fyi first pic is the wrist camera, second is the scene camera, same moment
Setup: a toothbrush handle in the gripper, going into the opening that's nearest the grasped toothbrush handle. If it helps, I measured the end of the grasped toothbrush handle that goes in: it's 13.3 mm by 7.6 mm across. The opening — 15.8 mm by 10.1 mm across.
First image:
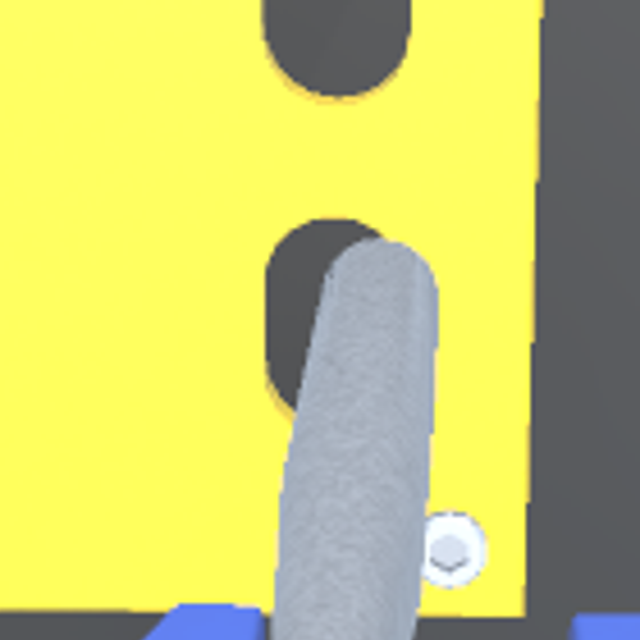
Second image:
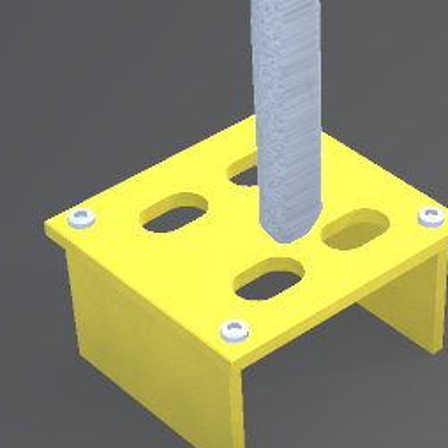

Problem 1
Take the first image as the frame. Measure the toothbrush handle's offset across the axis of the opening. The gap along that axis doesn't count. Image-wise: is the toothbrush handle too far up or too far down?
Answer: Too far up
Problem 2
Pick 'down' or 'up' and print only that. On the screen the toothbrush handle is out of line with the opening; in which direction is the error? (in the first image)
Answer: up
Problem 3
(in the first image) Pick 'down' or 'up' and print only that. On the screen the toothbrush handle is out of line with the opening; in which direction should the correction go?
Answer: down
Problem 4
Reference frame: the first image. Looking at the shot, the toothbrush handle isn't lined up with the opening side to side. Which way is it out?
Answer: Right
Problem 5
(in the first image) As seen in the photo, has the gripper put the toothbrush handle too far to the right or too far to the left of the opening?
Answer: It has put it too far to the right.
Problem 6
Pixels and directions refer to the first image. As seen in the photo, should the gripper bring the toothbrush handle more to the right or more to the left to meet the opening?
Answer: It should bring it more to the left.
